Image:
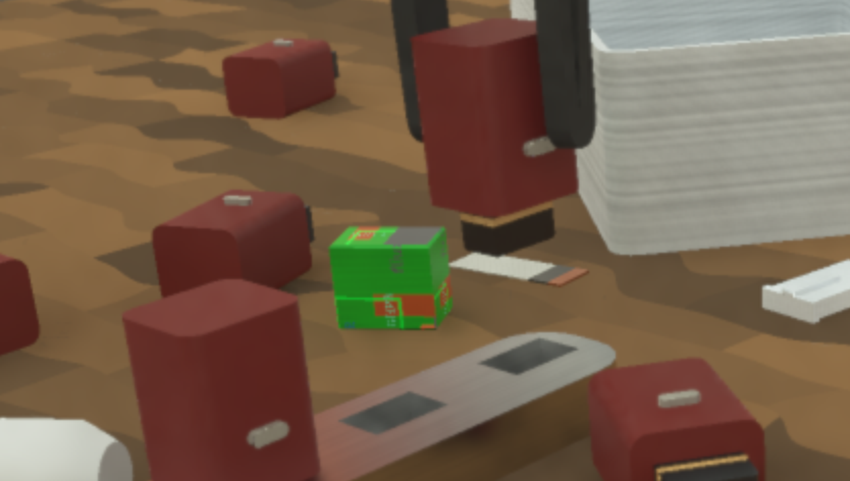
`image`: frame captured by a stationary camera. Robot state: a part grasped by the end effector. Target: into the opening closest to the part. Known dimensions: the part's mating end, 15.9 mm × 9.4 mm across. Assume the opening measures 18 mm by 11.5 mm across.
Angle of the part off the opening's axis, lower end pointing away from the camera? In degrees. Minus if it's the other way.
-1

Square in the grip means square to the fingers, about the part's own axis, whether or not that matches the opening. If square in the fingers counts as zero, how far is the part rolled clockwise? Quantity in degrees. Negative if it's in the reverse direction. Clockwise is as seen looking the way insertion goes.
19
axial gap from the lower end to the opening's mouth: 23.7 mm
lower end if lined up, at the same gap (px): [519, 244]
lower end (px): [510, 244]
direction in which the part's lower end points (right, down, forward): [0.06, 0.91, 0.41]
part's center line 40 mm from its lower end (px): [489, 40]
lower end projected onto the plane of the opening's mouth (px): [519, 356]
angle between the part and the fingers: 0°
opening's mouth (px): [528, 356]
